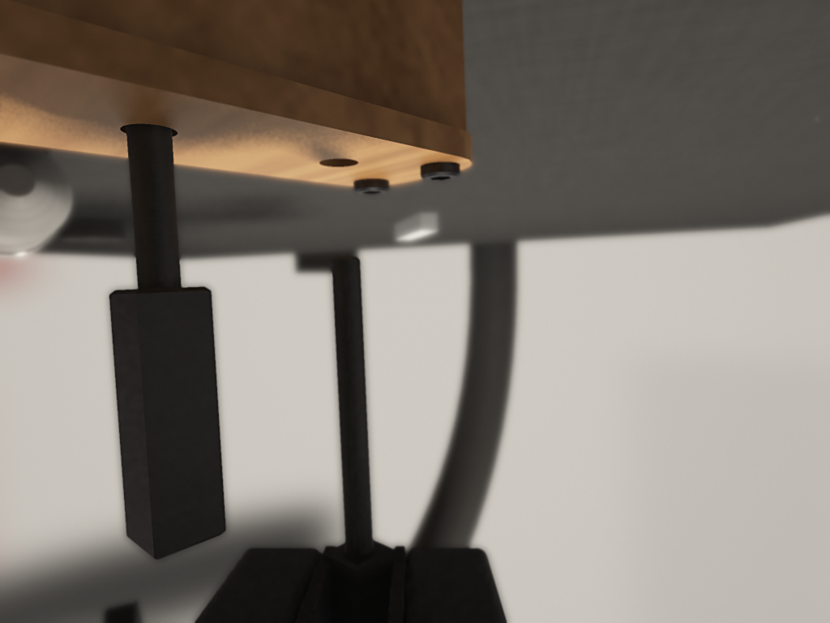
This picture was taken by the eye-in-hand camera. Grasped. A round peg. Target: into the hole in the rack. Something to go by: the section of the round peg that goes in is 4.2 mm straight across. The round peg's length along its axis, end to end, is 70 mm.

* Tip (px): (345, 257)
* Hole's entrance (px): (338, 162)
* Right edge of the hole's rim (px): (358, 162)
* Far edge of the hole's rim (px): (339, 167)
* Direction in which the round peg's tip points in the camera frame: [-0.04, -1.00, -0.06]
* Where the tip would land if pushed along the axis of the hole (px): (341, 166)
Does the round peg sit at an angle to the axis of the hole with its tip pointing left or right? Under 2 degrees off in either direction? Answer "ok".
ok
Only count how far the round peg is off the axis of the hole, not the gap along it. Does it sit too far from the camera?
Yes.
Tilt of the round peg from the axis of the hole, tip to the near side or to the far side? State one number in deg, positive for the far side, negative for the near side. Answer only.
0
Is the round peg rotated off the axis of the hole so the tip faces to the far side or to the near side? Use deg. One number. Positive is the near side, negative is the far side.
0
